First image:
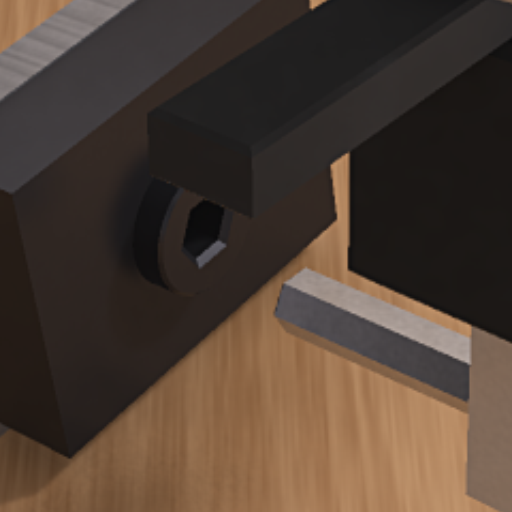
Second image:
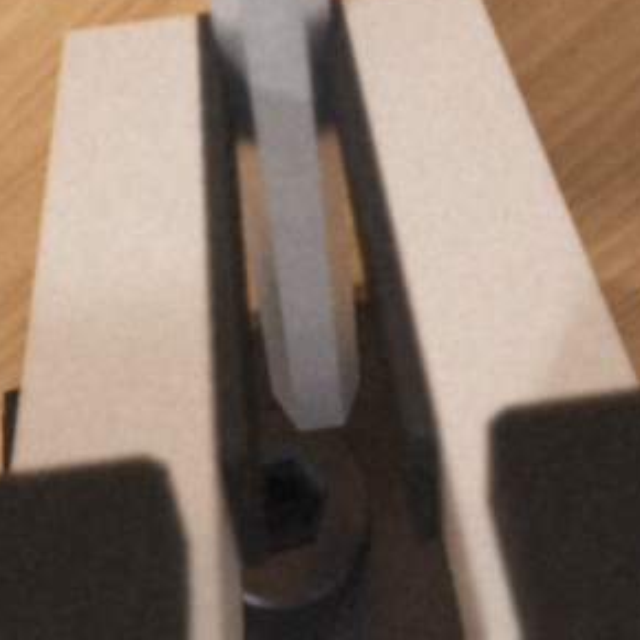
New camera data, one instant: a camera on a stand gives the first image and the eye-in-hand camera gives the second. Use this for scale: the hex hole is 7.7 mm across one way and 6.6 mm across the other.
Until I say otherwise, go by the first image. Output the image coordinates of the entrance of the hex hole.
x=208, y=228
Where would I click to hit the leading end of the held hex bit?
x=292, y=298
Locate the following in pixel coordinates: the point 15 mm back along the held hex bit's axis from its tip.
x=407, y=349
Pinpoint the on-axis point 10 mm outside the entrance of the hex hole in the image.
x=279, y=257
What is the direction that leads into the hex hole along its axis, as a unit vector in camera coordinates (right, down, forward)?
[-0.77, -0.27, 0.58]
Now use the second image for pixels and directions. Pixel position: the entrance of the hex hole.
x=279, y=498
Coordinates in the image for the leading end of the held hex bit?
x=316, y=390
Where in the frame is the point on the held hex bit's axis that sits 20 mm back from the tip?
x=298, y=237
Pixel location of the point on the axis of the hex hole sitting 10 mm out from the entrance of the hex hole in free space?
x=269, y=440
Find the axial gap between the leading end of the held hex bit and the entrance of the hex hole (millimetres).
15.4
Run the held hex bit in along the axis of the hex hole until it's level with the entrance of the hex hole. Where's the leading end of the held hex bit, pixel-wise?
x=328, y=483
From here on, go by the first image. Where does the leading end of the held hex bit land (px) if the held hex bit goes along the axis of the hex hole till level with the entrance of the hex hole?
x=182, y=251
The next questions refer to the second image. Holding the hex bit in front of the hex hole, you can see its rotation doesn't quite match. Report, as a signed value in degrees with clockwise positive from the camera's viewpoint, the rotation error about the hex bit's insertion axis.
+7 degrees
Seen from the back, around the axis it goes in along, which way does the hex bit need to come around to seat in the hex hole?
Counterclockwise
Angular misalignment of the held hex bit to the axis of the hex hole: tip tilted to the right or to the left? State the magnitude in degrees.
0°
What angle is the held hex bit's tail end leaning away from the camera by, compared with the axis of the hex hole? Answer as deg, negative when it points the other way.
0
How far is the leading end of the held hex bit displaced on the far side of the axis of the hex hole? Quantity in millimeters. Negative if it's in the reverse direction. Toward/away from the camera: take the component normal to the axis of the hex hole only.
0.4
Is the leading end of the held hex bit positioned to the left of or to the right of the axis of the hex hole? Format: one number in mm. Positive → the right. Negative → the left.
4.5
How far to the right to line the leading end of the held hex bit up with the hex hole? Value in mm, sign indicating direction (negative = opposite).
-4.5
